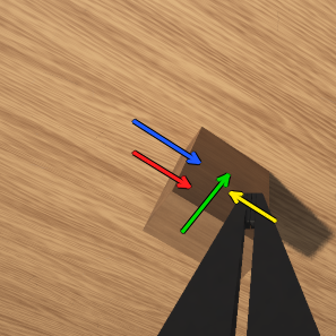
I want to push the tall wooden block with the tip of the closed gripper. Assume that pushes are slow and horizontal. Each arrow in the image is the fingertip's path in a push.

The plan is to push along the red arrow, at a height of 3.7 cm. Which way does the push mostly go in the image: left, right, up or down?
right

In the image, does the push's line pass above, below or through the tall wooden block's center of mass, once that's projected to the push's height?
Below it

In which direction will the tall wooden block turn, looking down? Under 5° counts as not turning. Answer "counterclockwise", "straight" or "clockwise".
counterclockwise
